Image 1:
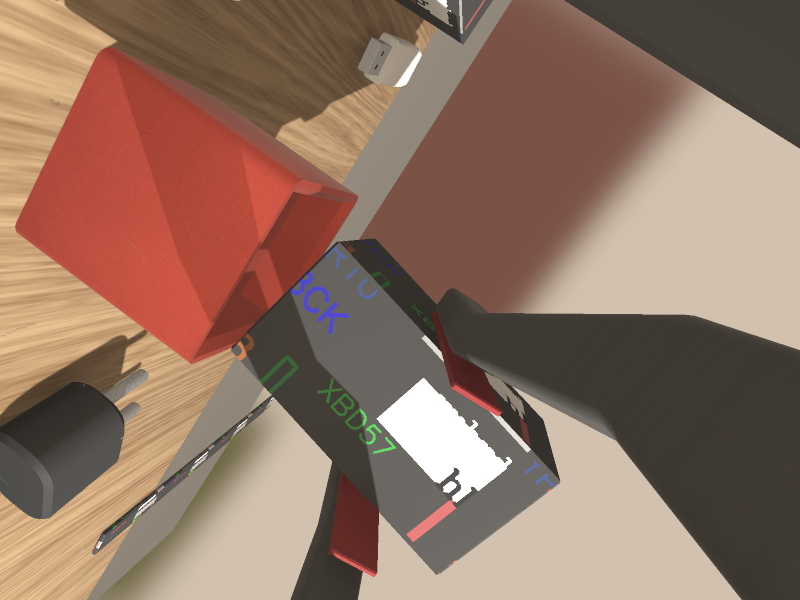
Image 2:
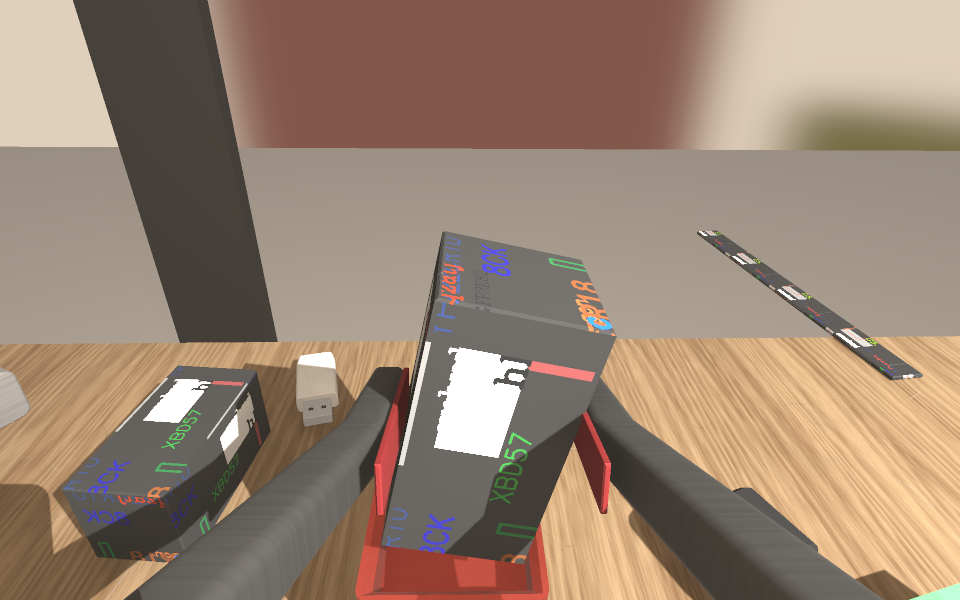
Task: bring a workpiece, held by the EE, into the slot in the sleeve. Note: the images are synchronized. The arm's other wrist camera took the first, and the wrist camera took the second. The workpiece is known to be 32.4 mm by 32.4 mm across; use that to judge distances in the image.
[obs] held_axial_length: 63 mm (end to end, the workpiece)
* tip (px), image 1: [309, 287]
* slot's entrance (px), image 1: [284, 269]
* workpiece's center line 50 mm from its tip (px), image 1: [457, 448]
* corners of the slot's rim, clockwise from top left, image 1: [295, 196], [349, 206], [277, 320], [202, 349]
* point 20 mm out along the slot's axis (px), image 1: [354, 320]
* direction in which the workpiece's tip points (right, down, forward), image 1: [-0.68, -0.73, 0.02]
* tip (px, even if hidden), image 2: [454, 498]
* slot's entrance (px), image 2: [454, 517]
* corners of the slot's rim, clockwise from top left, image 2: [391, 464], [520, 463], [533, 585], [371, 586]
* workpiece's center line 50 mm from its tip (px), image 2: [503, 331]
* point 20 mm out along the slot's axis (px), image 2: [453, 461]
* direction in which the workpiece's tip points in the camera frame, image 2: [-0.23, 0.86, 0.45]
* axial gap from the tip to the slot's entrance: 7 mm
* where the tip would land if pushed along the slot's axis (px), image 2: [454, 517]
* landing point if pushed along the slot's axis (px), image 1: [285, 269]

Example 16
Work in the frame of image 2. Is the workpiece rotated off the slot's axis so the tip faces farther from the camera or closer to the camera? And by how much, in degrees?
closer, 0.9°

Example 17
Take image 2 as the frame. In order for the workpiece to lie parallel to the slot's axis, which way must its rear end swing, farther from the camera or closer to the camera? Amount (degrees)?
closer, 0.9°

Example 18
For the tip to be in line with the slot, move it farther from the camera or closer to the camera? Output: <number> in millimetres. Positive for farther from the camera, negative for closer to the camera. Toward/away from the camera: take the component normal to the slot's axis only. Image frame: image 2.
0

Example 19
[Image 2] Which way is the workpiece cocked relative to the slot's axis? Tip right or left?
left

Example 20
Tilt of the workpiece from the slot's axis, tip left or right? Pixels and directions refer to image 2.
left
